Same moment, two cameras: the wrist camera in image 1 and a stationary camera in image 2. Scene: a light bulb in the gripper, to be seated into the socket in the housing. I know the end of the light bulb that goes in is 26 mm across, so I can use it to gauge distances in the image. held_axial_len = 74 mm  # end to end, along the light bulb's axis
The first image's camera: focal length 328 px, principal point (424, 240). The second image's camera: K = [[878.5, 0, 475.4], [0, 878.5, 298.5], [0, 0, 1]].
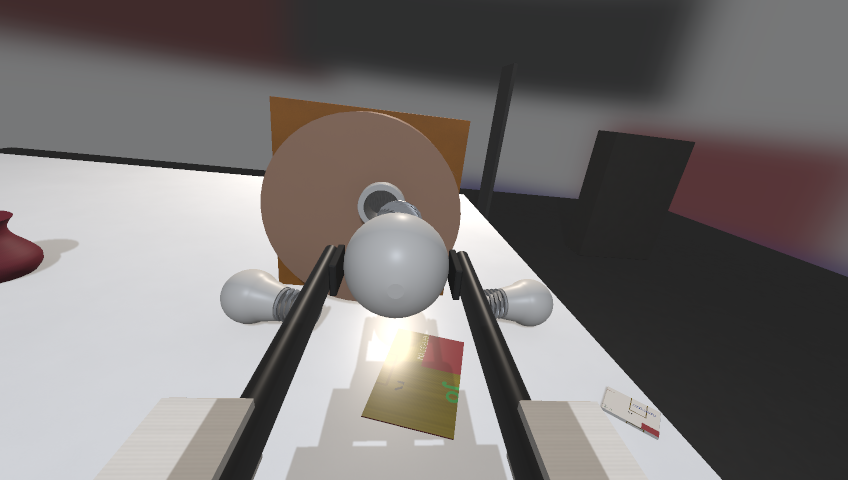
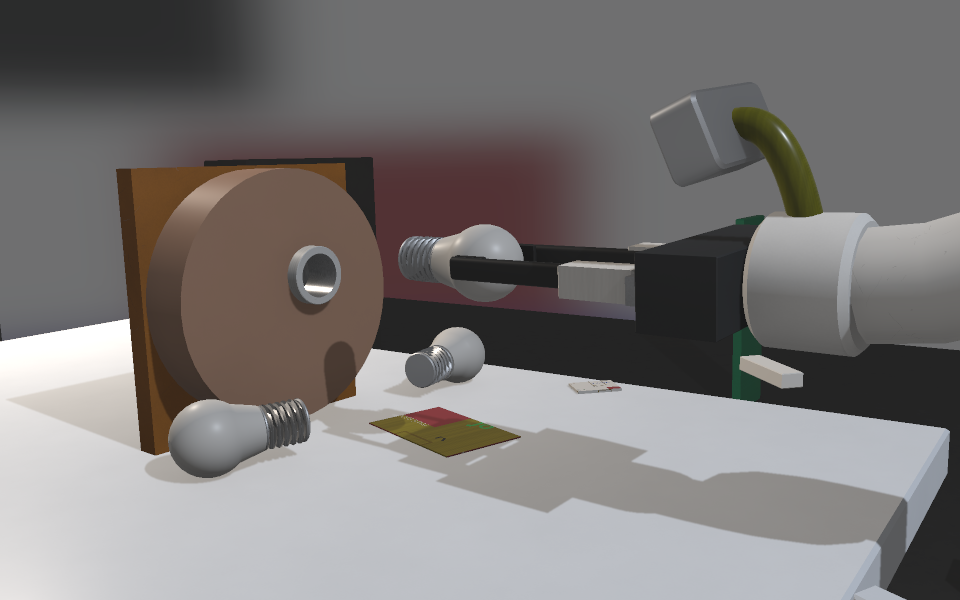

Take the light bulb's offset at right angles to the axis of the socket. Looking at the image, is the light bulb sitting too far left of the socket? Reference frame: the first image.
No
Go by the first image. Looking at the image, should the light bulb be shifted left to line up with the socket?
Yes
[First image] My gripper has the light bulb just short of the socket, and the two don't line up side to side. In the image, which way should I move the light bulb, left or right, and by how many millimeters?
Left, 12.0 mm
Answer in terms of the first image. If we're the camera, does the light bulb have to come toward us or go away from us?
away from us
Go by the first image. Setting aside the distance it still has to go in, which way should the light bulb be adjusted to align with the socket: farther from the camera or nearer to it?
Farther
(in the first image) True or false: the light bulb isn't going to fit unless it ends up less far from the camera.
False
